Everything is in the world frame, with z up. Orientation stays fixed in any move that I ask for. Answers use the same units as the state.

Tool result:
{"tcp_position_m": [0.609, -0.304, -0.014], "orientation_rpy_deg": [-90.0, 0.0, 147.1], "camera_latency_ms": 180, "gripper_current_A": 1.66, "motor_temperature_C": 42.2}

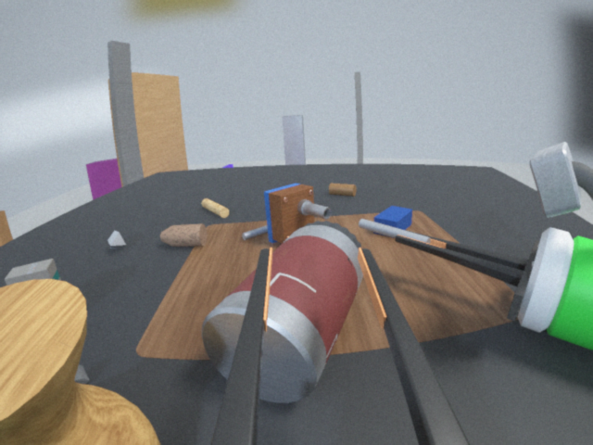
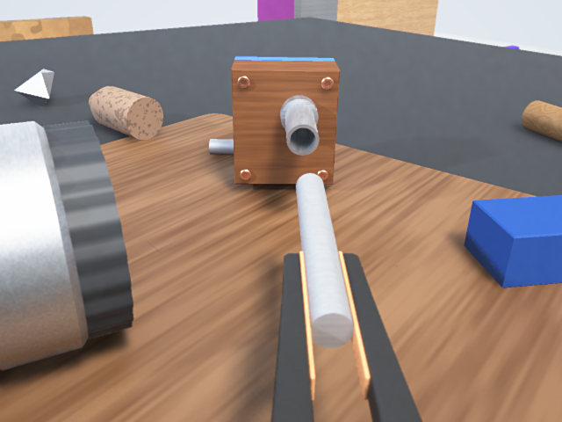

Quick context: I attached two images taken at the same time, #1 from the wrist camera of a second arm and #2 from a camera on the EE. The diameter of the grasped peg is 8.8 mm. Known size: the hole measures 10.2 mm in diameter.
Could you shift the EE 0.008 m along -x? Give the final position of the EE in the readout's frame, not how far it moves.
[0.601, -0.304, -0.014]
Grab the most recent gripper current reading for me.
1.66 A
